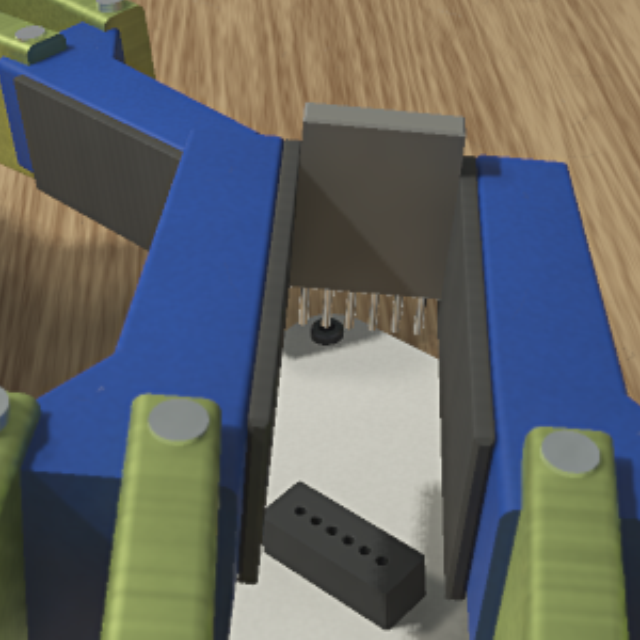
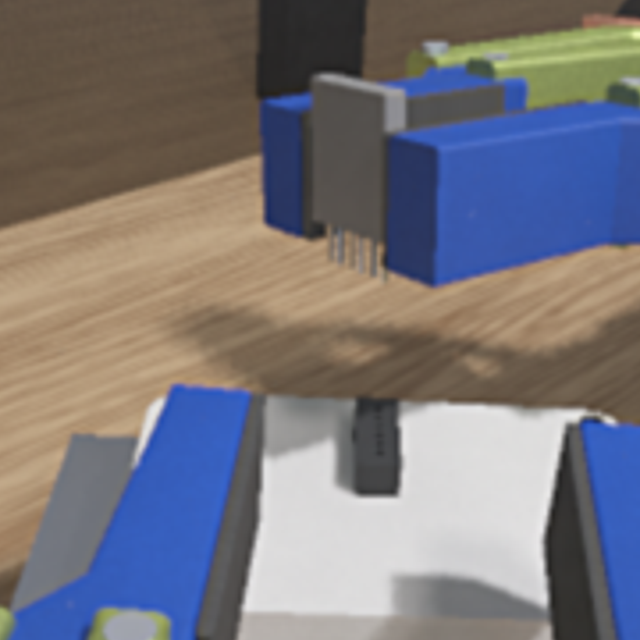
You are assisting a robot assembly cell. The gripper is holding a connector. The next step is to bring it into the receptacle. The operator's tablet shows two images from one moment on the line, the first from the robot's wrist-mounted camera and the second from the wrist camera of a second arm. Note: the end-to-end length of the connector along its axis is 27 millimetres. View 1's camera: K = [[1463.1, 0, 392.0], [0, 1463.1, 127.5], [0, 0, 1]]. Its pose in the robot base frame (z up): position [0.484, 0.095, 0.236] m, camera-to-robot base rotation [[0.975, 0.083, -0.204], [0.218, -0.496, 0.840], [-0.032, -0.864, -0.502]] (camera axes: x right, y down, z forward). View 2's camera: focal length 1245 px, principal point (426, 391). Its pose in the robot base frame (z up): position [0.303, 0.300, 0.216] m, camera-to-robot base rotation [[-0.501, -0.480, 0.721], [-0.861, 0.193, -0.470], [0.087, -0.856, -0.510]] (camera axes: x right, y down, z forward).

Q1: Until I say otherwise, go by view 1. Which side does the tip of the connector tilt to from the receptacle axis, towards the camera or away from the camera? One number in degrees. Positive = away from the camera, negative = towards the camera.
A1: 3
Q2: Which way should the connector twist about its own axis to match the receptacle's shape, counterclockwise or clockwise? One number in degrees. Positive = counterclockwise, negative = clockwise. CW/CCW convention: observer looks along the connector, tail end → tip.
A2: -39
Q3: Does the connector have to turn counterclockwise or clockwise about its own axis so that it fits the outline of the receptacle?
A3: Clockwise
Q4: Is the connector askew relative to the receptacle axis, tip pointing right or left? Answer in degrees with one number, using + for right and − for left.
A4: -8
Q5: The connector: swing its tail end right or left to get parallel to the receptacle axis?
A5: Left
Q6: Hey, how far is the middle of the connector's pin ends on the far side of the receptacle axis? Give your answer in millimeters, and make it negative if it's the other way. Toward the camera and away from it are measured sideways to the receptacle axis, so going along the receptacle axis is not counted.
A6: 3.4
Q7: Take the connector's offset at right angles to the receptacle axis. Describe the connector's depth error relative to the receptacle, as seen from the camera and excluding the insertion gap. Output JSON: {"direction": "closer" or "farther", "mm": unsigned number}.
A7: {"direction": "farther", "mm": 3.4}
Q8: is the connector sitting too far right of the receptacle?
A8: yes
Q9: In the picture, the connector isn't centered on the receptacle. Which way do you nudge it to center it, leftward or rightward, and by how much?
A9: Leftward, 3.7 mm
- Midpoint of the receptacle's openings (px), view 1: (340, 534)
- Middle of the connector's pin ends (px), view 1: (360, 327)
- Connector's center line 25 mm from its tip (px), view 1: (382, 137)
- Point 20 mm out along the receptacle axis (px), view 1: (331, 403)
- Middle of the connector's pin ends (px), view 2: (357, 270)
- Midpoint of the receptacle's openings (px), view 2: (378, 430)
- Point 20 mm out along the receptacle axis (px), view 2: (387, 319)
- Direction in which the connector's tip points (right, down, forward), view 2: [-0.02, 0.92, 0.40]
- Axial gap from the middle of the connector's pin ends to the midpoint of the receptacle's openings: 27.7 mm
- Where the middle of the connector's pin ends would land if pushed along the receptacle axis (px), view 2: (347, 427)
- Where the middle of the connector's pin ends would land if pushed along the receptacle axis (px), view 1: (370, 511)
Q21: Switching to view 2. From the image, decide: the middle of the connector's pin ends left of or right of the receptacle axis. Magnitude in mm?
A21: Left, 5.0 mm
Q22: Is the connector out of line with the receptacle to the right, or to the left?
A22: left
